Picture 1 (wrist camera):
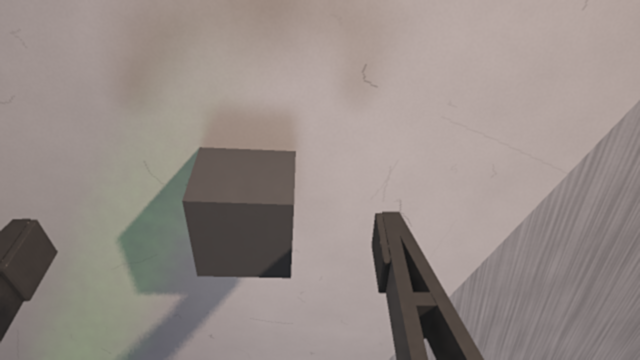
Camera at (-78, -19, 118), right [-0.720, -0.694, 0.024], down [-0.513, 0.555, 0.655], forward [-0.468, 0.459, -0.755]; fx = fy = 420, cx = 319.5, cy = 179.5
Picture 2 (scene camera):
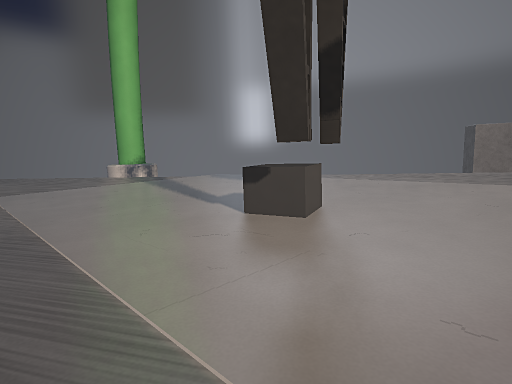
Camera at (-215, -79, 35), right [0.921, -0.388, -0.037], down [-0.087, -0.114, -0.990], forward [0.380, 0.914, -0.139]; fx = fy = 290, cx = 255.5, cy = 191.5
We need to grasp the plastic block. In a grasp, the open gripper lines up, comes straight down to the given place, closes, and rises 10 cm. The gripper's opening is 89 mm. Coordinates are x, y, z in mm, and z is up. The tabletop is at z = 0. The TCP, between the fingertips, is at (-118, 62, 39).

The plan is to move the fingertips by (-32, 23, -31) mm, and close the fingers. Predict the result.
It's held firmly, and lifts cleanly.
